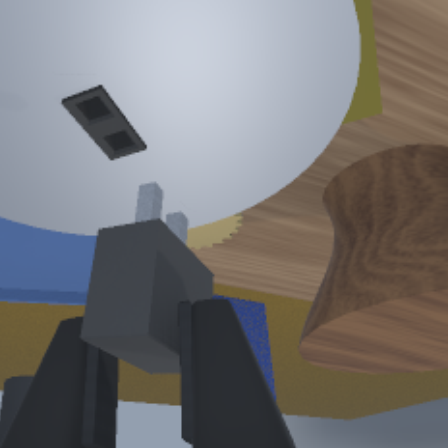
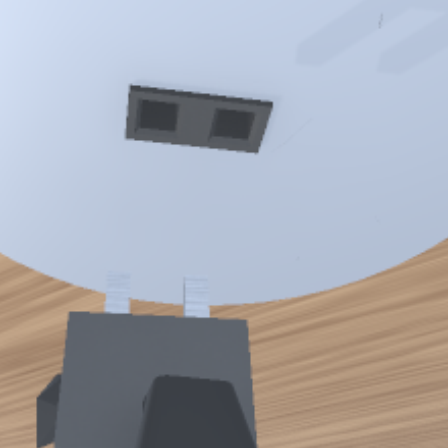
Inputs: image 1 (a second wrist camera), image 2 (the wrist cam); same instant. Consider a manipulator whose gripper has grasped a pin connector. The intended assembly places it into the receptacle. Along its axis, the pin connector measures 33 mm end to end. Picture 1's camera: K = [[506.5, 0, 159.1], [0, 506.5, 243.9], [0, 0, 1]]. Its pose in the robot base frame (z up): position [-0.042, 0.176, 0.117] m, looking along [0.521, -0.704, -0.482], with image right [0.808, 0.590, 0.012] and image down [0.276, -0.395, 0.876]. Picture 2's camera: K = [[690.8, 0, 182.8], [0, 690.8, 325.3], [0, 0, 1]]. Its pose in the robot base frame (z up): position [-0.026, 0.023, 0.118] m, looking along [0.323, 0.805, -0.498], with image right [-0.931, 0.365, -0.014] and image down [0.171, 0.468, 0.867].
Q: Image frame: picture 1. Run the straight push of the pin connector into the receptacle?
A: No. Tilt the pin connector's back end 6 degrees right and 3 degrees closer to the camera, pivoting on its tip. Turn it 3 degrees clockwise, as seen from its back end. Move the pin connector 13.1 mm left and 2.1 mm farther from the camera. Then slide it straight in.
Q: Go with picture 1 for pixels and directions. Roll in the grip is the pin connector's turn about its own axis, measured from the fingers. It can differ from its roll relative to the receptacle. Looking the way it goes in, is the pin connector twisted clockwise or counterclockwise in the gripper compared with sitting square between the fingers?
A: It's twisted counterclockwise in the gripper.
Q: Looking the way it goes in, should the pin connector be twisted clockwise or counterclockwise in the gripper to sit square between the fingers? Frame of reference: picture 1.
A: It should be twisted clockwise in the gripper.
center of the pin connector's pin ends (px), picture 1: [165, 203]
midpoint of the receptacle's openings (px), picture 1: [106, 127]
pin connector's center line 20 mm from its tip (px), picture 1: [156, 292]
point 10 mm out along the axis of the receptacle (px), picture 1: [104, 162]
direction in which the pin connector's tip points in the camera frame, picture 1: [0.09, -0.89, 0.44]
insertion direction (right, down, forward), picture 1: [-0.01, -0.88, 0.48]
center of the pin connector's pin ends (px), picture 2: [157, 280]
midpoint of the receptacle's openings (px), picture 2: [196, 123]
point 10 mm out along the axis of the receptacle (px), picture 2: [196, 171]
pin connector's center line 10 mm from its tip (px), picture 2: [156, 332]
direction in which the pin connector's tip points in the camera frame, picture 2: [-0.01, -0.81, 0.59]
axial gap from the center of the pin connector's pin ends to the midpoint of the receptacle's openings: 22.0 mm
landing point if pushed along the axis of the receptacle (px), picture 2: [161, 174]
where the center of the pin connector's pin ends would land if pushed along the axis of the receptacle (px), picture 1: [163, 123]
